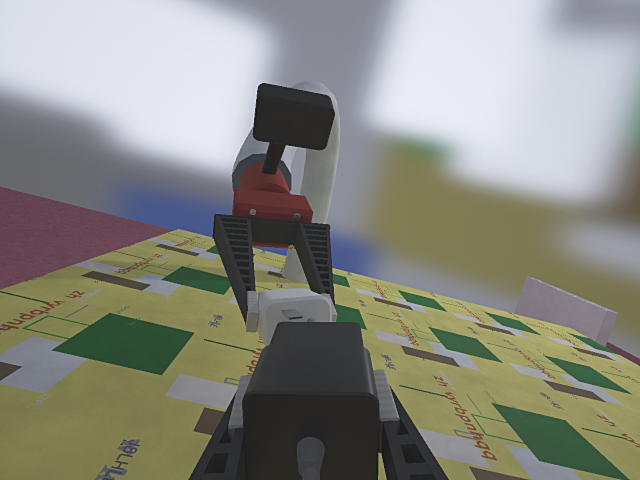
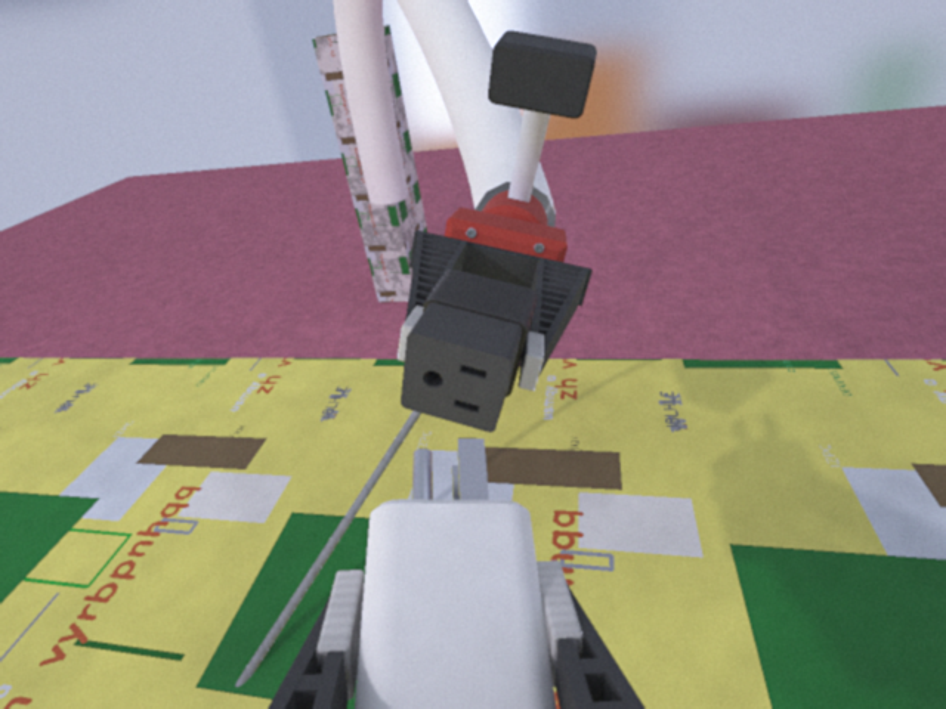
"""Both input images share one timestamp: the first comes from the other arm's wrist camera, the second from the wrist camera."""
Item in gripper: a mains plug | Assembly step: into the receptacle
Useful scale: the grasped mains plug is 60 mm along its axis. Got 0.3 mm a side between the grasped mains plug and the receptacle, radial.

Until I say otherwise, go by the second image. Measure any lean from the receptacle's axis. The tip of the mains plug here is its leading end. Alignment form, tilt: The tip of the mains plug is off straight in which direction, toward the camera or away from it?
The tip is off straight by 10° toward the camera.
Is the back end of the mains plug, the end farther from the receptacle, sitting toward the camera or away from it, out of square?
Away from it
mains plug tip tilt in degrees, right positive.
-21
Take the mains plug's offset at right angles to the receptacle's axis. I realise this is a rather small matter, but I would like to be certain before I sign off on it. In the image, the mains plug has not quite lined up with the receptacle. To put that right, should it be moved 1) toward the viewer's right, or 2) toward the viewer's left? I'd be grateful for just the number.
2
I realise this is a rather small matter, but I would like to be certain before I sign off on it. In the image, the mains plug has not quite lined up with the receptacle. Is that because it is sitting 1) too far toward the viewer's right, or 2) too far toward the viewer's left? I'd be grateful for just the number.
1
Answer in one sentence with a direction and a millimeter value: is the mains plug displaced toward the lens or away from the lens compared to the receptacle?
It is displaced 1 mm away from the lens.
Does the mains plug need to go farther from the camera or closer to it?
Closer to the camera, by 1 mm.
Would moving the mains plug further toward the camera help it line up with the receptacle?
Yes
